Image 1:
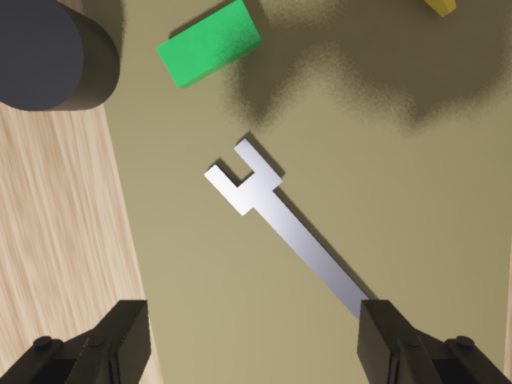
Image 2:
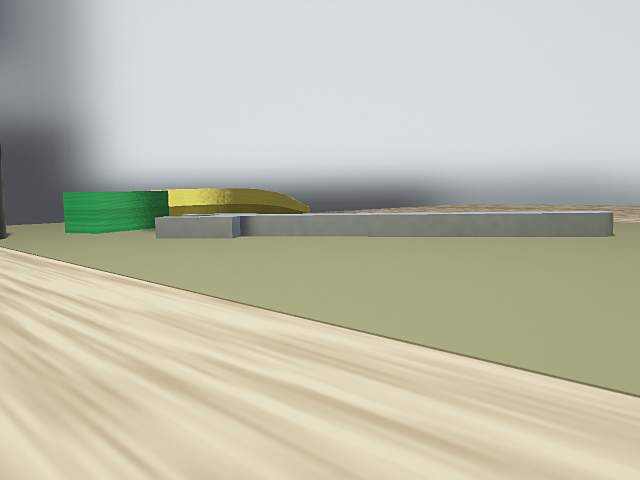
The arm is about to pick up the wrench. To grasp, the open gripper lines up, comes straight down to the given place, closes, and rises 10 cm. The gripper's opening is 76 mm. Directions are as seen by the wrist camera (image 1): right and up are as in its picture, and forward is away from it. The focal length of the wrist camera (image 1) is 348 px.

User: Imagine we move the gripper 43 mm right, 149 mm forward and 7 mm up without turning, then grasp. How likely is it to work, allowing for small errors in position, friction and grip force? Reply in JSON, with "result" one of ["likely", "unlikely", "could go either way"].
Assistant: {"result": "could go either way"}

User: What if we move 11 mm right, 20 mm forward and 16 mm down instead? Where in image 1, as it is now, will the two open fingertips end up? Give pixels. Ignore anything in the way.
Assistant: (189, 345) and (370, 345)

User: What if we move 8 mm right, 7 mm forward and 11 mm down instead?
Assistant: (176, 347) and (374, 347)

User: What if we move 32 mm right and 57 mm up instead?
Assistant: (238, 171) and (447, 171)
